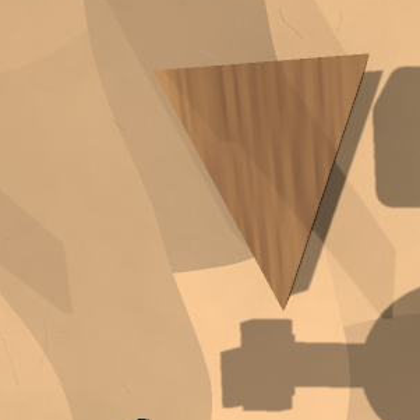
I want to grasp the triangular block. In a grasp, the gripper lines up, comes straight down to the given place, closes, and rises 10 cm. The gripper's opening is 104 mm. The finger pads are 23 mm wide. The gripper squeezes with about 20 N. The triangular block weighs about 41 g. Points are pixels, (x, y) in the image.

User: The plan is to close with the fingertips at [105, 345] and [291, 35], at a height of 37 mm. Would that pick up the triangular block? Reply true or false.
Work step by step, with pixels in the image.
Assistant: Way in: clear.
Between the pads: nothing. They close 5 mm short of it.
Answer: false
